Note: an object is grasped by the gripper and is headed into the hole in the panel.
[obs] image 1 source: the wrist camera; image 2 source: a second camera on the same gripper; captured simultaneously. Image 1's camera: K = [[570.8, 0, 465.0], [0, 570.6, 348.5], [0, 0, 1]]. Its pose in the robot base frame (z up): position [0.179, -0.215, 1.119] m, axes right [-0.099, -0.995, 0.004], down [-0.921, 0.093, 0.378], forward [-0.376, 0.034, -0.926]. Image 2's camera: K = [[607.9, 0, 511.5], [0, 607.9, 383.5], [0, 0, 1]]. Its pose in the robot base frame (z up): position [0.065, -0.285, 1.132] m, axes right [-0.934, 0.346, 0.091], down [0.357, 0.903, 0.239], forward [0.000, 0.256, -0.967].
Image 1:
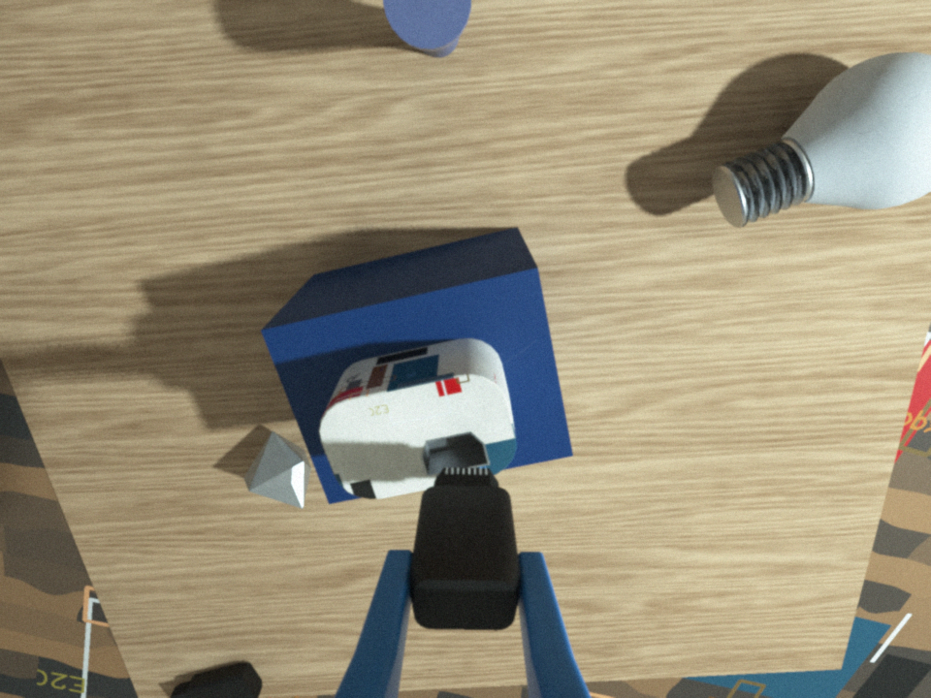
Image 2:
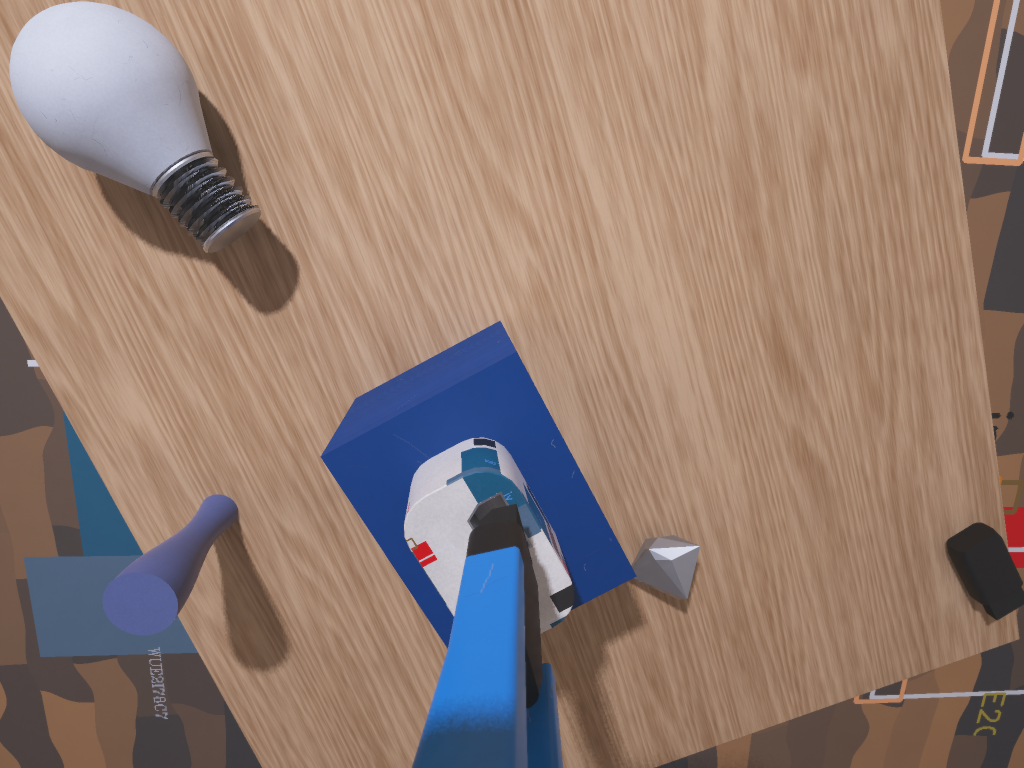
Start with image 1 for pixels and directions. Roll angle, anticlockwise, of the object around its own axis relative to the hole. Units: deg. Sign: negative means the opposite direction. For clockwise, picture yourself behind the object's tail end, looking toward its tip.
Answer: -14

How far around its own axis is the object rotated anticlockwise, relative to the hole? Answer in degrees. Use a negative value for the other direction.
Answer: -14
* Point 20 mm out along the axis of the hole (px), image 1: (452, 493)
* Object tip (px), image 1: (466, 484)
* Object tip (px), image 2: (504, 537)

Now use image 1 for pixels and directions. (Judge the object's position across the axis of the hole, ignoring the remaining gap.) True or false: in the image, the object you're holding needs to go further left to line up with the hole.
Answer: True

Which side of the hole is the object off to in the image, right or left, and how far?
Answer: Right, 4 mm
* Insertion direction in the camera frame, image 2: [-0.09, -0.24, 0.97]
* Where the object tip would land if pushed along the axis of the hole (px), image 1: (466, 459)
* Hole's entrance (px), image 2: (497, 529)

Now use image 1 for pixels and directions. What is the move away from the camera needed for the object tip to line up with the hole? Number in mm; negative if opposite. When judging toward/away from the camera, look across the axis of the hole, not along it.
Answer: -2

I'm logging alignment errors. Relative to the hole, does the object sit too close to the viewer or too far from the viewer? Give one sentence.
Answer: It sits too far from the viewer.
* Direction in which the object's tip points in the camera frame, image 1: [0.01, -0.28, 0.96]
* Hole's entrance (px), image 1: (453, 453)
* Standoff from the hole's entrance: 13 mm
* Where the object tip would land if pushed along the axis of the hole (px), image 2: (501, 515)
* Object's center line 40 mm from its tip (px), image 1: (465, 577)

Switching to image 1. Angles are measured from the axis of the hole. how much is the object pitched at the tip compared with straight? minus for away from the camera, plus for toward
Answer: -6°

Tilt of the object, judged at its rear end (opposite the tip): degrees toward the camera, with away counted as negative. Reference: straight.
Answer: 6°
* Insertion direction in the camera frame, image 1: [0.00, -0.38, 0.93]

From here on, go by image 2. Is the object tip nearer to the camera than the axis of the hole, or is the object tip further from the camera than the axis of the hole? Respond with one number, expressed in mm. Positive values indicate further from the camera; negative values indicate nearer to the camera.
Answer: -4

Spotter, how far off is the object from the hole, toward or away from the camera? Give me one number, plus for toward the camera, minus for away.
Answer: +4 mm
